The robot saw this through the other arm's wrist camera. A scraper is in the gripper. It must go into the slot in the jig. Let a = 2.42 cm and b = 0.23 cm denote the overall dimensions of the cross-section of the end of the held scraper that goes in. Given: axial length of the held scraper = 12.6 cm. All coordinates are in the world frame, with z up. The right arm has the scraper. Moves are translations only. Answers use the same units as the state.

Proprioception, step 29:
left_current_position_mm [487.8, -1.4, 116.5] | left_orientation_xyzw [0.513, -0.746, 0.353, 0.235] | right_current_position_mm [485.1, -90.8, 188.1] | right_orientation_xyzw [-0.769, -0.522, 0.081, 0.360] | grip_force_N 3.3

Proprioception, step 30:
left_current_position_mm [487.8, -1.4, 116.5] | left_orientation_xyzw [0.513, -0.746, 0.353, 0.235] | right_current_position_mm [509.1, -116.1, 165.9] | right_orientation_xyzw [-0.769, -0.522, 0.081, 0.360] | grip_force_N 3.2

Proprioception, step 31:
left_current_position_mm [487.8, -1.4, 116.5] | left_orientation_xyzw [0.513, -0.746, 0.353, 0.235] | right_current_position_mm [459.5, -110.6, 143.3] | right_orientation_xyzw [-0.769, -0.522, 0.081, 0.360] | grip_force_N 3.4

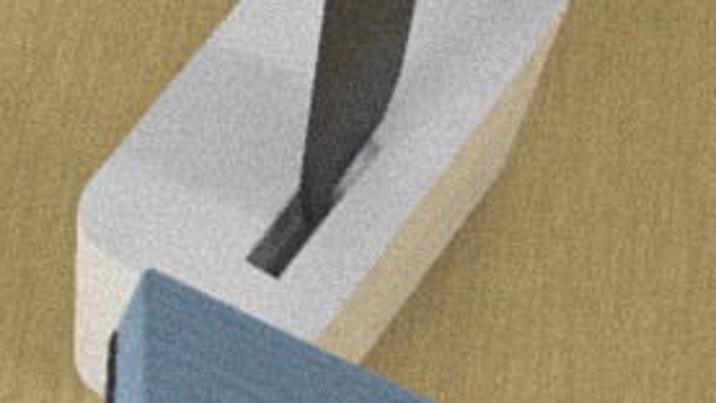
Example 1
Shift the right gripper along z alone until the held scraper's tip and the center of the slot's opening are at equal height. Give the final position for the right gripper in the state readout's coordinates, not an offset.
[459.5, -110.6, 142.8]

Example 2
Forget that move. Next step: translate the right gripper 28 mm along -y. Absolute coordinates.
[459.5, -138.6, 143.3]

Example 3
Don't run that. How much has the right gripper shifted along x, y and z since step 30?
[-49.6, 5.5, -22.6]

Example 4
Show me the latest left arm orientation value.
[0.513, -0.746, 0.353, 0.235]
